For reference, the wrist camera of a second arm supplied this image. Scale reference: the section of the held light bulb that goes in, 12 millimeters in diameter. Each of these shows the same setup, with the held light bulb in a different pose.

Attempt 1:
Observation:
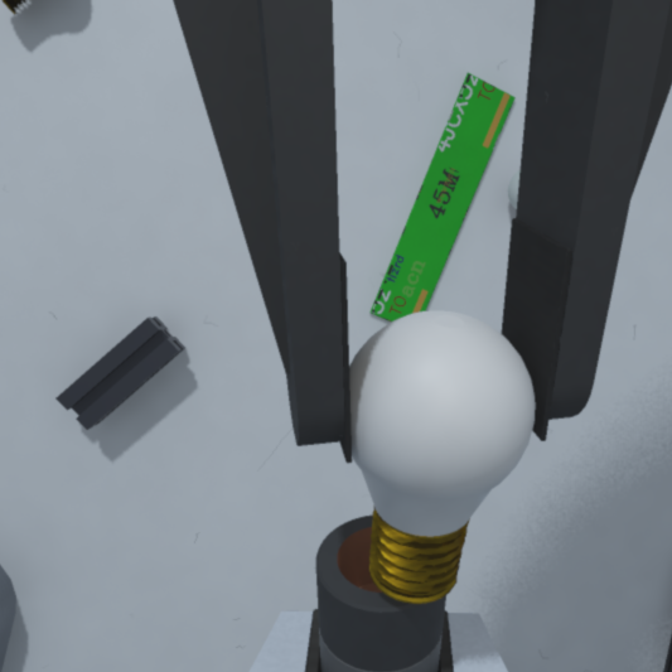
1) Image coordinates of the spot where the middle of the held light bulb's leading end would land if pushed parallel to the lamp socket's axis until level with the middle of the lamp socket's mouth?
[412, 581]

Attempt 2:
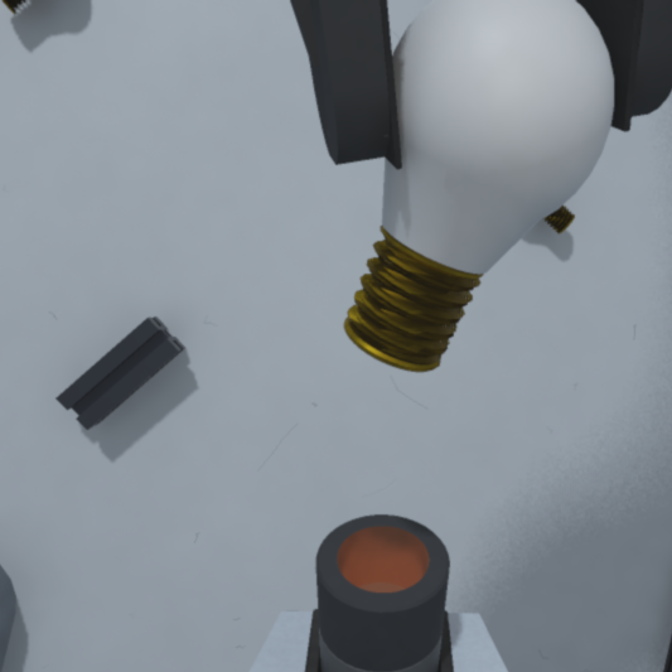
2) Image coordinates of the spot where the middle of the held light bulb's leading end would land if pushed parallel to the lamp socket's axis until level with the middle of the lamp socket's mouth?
[384, 549]

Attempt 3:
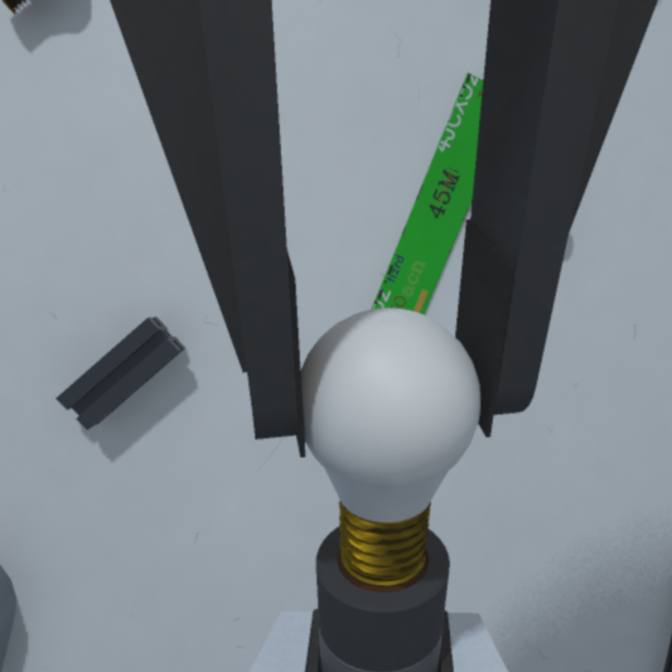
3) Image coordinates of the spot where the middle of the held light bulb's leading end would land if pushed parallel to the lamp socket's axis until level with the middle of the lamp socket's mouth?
[383, 557]

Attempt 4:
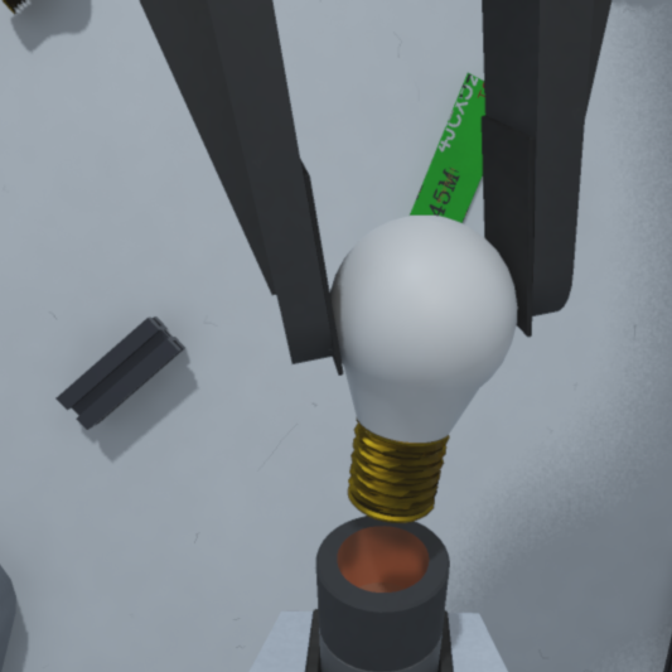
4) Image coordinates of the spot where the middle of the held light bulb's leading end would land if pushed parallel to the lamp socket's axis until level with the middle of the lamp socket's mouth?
[388, 549]

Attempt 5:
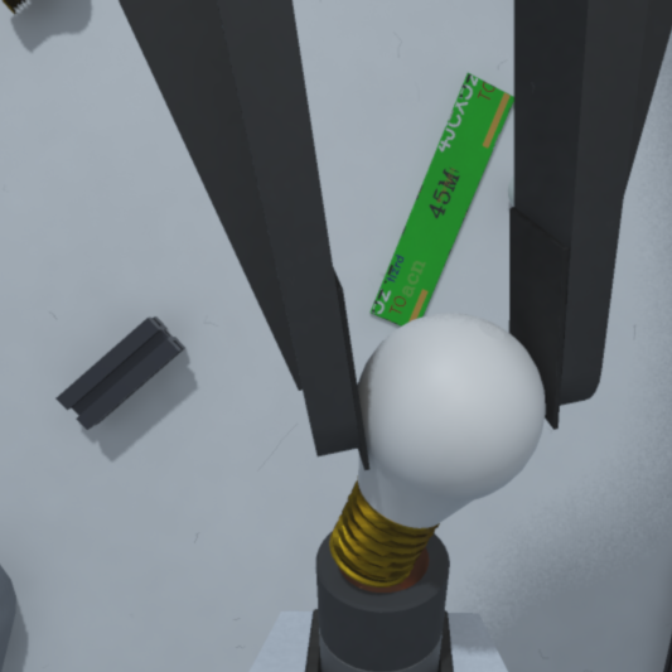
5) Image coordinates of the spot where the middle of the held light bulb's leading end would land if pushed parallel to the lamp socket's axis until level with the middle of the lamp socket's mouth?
[369, 566]

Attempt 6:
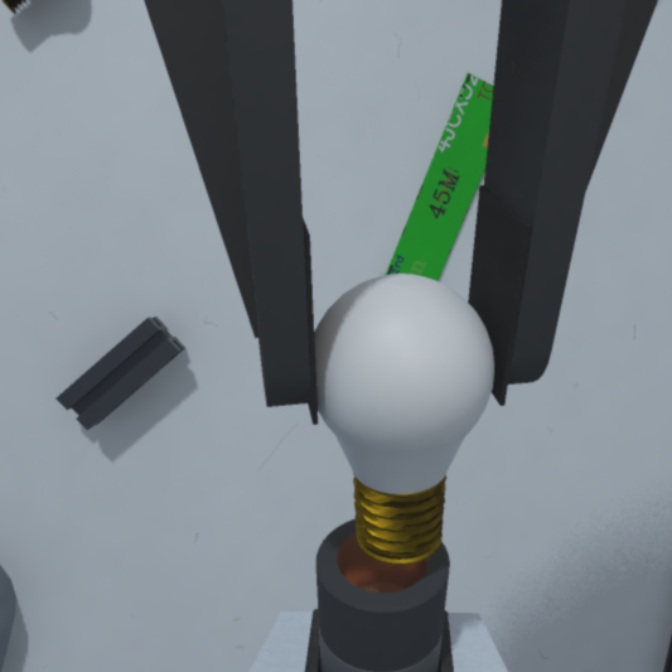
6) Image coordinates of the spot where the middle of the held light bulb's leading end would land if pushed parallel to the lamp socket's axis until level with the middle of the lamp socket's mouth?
[398, 555]

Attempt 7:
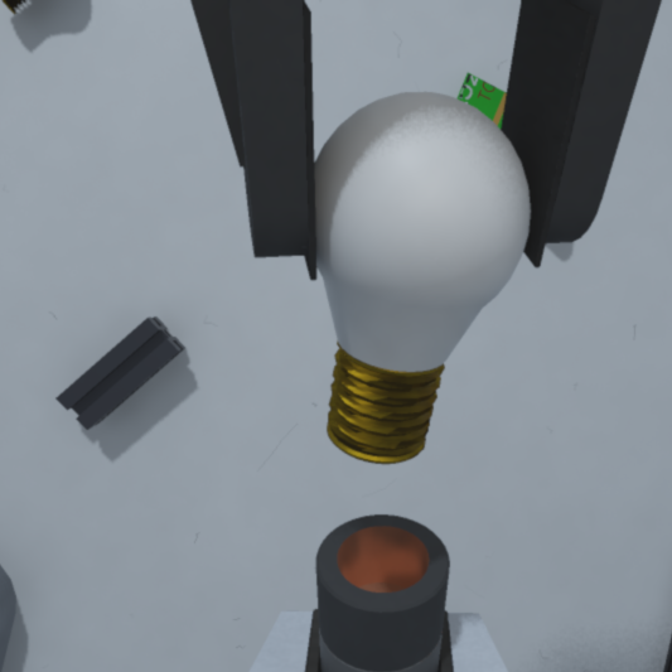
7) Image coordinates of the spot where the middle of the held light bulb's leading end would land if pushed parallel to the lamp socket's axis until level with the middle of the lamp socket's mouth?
[372, 567]

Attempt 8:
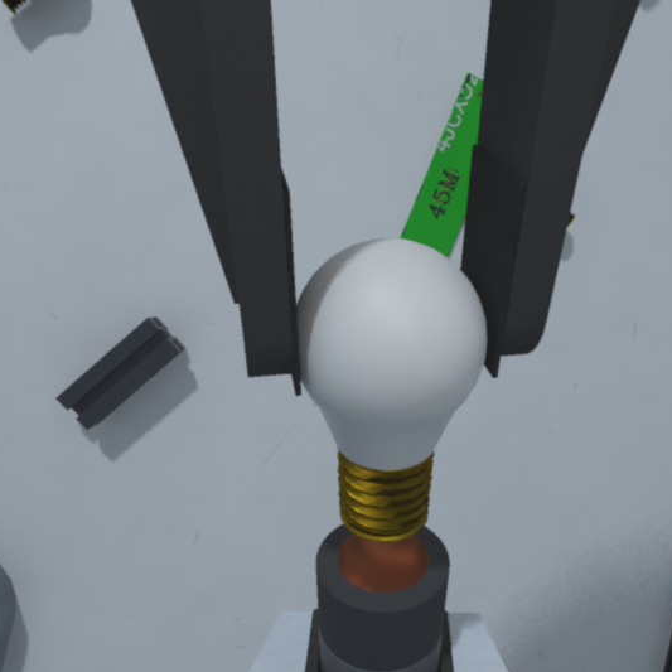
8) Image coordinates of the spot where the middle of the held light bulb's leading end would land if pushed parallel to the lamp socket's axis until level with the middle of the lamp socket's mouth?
[382, 555]
